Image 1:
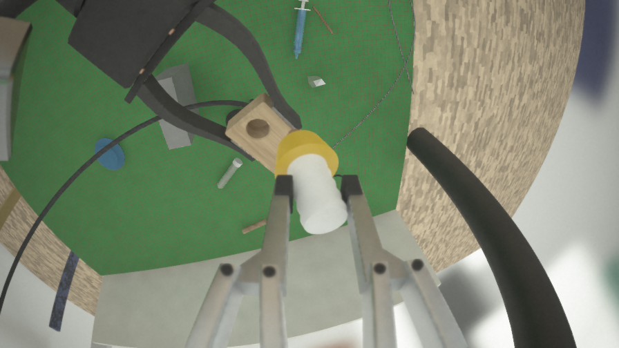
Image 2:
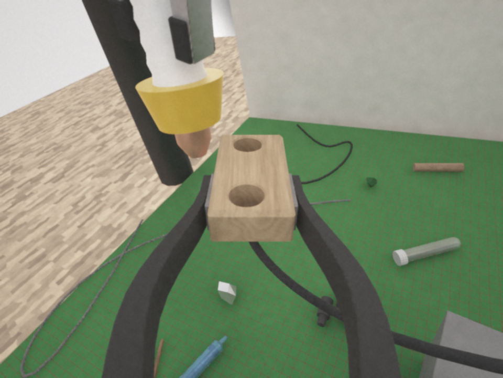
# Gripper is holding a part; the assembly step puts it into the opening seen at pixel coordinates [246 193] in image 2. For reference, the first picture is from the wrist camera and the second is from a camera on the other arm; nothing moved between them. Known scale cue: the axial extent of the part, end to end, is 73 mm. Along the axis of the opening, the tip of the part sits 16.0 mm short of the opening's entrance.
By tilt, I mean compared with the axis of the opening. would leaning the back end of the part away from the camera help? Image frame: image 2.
no
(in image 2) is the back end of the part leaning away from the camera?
yes
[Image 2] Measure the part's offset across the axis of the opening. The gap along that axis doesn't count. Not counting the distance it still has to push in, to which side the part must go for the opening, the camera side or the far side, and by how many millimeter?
To the camera side, 14.5 mm.
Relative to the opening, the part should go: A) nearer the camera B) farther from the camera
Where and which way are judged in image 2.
A
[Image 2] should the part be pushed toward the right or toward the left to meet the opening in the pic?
toward the right
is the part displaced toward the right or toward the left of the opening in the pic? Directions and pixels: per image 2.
toward the left
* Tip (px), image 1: (294, 134)
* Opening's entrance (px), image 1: (257, 129)
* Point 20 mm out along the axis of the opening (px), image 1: (256, 146)
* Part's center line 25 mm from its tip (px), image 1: (302, 157)
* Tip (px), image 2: (197, 154)
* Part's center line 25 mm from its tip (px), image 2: (186, 104)
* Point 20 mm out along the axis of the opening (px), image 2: (246, 159)
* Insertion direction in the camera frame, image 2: [0.00, 0.79, 0.62]
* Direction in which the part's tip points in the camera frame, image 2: [0.11, 0.83, 0.55]
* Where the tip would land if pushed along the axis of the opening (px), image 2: (201, 180)
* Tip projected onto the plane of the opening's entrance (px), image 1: (292, 121)
